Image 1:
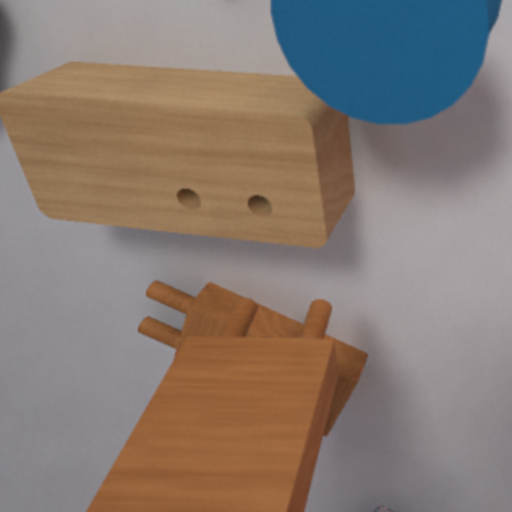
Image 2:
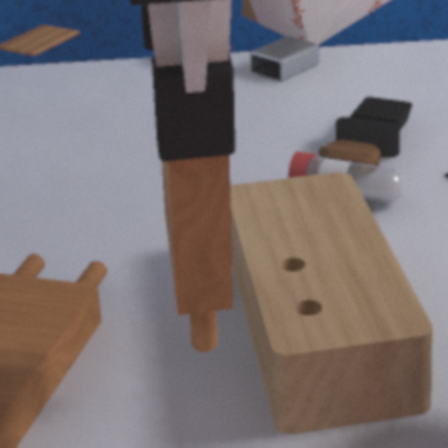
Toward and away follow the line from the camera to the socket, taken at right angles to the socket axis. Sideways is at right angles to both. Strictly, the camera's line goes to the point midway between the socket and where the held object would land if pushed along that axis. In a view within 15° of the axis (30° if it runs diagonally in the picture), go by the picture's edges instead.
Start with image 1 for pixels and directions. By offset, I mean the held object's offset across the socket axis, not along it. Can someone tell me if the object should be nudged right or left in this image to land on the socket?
It should be nudged left.

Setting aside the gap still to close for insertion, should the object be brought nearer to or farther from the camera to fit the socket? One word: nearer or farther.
nearer

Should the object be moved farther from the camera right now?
No

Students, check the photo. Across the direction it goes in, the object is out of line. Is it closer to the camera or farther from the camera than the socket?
Farther

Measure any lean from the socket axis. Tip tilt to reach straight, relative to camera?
5.4° toward the camera.

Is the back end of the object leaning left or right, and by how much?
Right, 6.5°
